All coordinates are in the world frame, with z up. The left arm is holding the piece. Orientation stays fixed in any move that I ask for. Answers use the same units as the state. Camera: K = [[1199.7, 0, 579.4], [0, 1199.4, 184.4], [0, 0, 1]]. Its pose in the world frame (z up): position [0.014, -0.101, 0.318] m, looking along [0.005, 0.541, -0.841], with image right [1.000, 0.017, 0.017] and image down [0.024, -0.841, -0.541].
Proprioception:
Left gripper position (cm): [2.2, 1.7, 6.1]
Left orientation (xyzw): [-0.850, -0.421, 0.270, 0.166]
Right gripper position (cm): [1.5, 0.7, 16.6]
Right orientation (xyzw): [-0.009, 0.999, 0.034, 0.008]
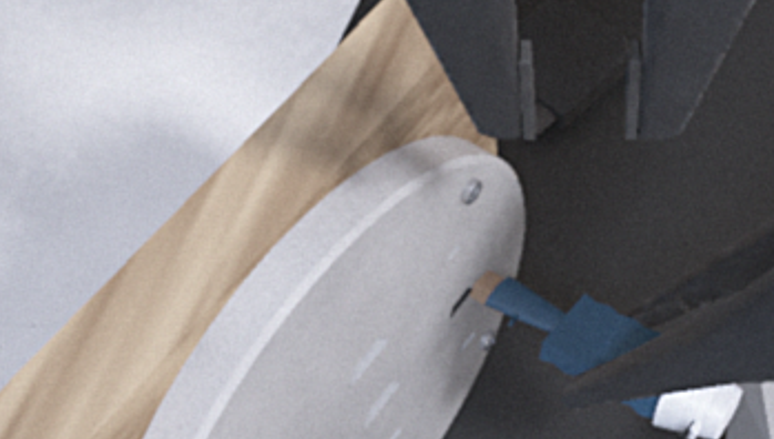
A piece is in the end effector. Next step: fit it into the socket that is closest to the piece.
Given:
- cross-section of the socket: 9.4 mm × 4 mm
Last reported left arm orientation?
[-0.850, -0.421, 0.270, 0.166]

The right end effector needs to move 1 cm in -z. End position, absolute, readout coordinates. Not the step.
[1.5, 0.7, 15.6]
